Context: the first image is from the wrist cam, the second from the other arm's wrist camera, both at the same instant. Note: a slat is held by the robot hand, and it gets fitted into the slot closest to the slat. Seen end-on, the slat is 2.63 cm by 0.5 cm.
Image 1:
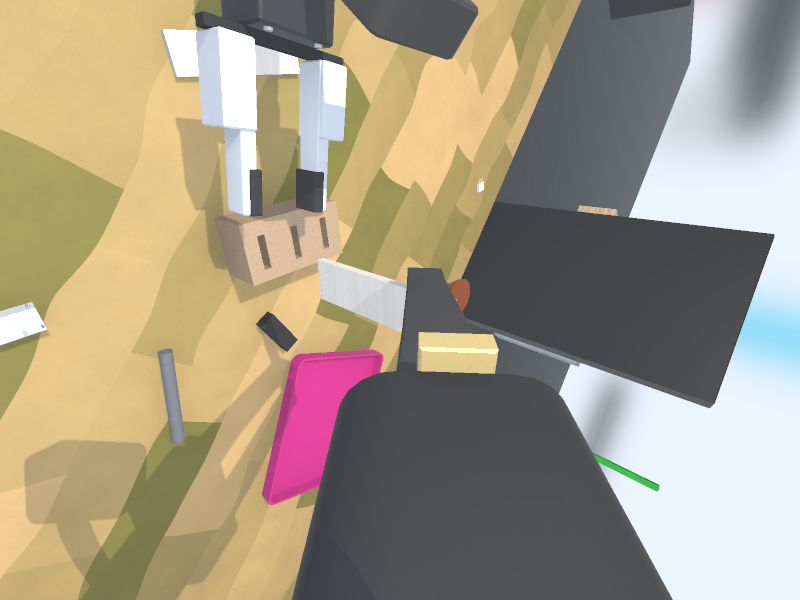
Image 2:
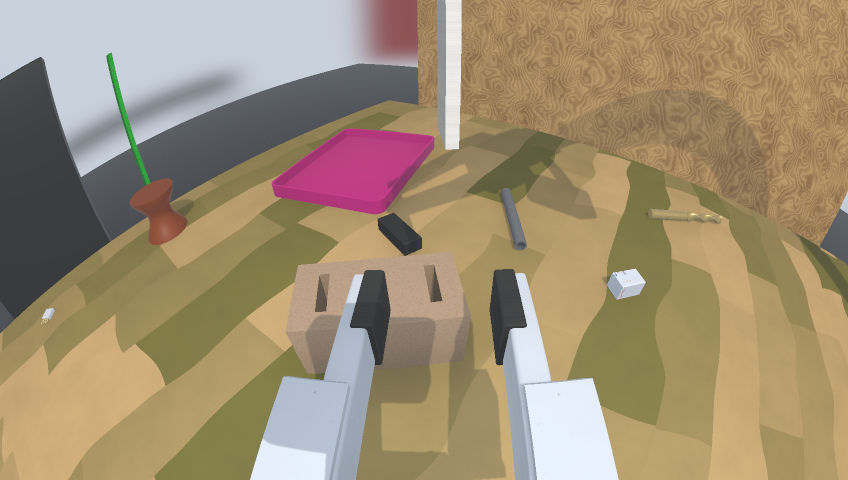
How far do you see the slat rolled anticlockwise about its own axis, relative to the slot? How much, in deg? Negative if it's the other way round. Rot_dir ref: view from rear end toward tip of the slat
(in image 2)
-4
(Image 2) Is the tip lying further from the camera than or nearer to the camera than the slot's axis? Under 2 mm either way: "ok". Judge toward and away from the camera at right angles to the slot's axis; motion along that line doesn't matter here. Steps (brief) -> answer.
Image 2: tip at [447, 136], slot at [432, 282]
Image 1: tip at [322, 278], slot at [264, 252]
Let g be the gap along the axis, d the offset away from image 2's camera, and s the offset to the right in image 2
s ≈ 5.0 mm
In image 2 it looks 56.5 mm out along the axis: 0.7 g + 0.71 d - 0.01 s = 56.5
In image 1 it looks 3.2 mm across the axis (down is positive): 0.91 d + 0.41 s = 3.2
Solving: g = 79.5 mm, d = 1.3 mm
So: ok
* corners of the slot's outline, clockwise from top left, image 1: [257, 236], [264, 234], [271, 267], [264, 270]
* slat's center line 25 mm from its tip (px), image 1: [348, 288]
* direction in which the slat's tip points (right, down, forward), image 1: [-0.74, -0.27, 0.61]
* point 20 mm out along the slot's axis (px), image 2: [433, 253]
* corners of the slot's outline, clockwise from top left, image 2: [423, 265], [434, 264], [442, 301], [430, 302]
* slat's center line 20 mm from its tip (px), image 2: [447, 87]
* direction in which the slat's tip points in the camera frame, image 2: [0.02, 0.79, 0.62]
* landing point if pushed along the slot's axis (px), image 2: [442, 281]
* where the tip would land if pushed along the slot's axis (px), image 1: [258, 254]
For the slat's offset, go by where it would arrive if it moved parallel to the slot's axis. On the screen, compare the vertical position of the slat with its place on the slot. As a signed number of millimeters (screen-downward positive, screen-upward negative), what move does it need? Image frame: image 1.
-3.2 mm
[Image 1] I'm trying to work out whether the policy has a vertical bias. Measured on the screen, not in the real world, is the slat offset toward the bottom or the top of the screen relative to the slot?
Bottom
